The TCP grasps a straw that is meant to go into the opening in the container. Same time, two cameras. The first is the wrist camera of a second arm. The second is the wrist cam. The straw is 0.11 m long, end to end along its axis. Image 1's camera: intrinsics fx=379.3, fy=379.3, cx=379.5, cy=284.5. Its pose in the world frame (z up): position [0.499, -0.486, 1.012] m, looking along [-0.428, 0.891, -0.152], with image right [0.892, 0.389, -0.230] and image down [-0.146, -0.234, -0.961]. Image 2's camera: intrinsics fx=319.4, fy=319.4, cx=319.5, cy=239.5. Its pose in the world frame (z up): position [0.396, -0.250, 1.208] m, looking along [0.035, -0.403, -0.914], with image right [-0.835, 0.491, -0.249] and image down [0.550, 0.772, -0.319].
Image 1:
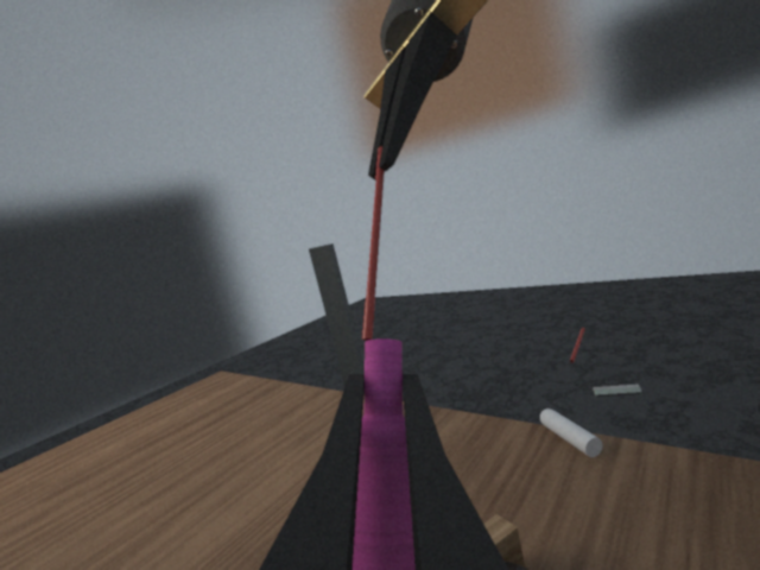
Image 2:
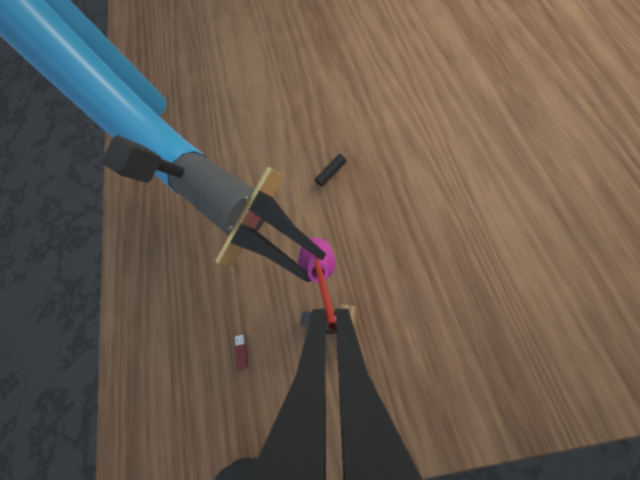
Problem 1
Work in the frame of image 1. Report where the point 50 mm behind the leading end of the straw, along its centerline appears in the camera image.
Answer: (374, 242)
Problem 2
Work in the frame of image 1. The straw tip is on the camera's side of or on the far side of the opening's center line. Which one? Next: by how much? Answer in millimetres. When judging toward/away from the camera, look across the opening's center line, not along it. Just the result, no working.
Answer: Camera's side, 5.4 mm
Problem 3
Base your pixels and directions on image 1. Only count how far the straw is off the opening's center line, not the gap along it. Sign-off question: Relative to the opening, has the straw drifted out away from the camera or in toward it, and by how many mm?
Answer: In toward the camera, 5.4 mm
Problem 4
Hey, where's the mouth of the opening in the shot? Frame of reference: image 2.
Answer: (318, 272)
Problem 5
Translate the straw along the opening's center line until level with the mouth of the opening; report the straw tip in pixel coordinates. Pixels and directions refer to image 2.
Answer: (316, 261)
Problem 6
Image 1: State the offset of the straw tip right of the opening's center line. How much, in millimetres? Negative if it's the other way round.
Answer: -7.3
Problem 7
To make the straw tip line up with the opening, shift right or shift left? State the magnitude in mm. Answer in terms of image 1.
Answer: Right, 7.3 mm
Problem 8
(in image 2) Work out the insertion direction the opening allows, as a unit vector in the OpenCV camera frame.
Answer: [-0.04, -0.12, 0.99]
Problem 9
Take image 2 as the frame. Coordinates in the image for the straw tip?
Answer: (316, 262)
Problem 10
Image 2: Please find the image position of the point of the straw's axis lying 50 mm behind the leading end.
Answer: (322, 283)
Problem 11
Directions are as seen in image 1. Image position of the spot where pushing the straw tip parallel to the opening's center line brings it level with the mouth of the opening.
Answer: (367, 340)
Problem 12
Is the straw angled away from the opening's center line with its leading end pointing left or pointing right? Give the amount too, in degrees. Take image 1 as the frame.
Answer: Left, 4°
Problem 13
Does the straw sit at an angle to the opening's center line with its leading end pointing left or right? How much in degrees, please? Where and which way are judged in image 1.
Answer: Left, 4°
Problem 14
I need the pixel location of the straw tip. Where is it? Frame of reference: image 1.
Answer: (367, 339)
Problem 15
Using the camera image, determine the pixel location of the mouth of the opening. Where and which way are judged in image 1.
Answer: (383, 342)
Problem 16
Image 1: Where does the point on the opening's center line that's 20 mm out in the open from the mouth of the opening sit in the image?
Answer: (383, 300)
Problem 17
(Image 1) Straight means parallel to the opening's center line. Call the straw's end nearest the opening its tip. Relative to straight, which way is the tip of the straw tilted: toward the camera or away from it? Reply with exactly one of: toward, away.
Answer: toward
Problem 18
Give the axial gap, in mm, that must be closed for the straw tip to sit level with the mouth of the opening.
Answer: 0.4 mm
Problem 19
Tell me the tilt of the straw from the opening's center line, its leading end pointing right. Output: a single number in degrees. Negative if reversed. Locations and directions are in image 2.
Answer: -2
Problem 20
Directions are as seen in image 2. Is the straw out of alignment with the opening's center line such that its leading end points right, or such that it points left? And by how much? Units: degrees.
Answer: Left, 2°
